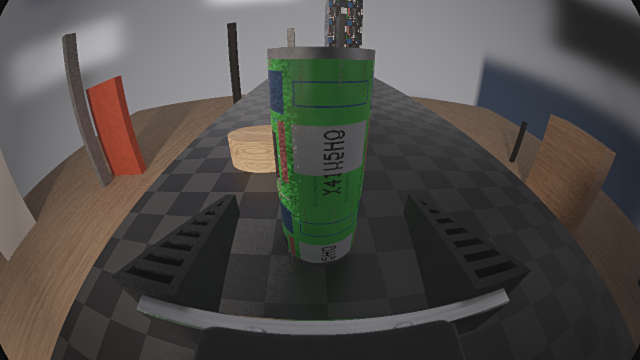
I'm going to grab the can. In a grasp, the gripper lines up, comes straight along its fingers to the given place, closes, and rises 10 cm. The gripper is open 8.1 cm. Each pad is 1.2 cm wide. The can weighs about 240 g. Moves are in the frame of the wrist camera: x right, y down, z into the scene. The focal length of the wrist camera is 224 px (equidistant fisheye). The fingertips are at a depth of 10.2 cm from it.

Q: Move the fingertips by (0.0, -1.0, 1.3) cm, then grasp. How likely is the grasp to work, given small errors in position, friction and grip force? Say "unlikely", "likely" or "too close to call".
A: unlikely

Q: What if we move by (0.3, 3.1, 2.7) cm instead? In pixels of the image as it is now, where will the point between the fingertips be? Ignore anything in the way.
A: (326, 250)

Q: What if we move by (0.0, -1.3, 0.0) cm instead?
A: (322, 176)
